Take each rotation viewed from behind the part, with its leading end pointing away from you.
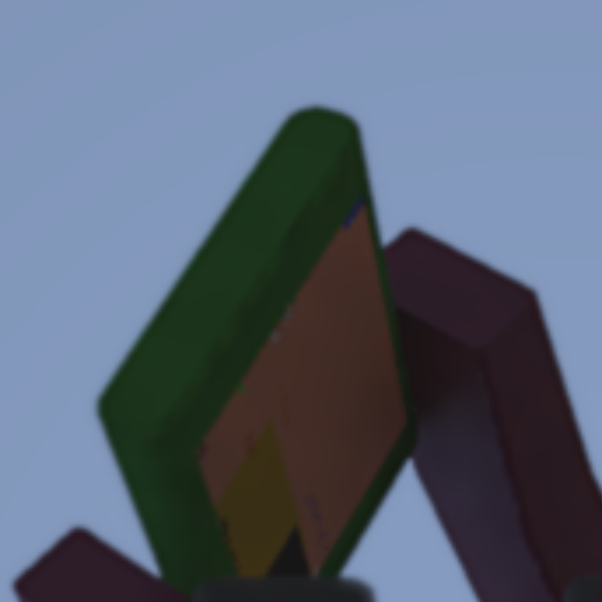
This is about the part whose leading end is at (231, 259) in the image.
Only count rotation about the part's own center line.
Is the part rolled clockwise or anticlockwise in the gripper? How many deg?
16° clockwise
